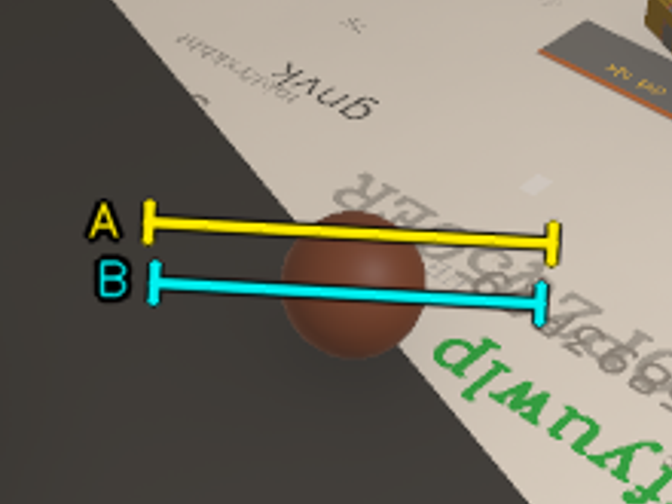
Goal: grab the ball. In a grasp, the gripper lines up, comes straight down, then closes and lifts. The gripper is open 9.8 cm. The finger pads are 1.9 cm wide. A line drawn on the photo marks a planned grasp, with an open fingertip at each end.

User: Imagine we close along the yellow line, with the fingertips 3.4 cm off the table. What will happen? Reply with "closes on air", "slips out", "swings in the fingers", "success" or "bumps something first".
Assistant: slips out
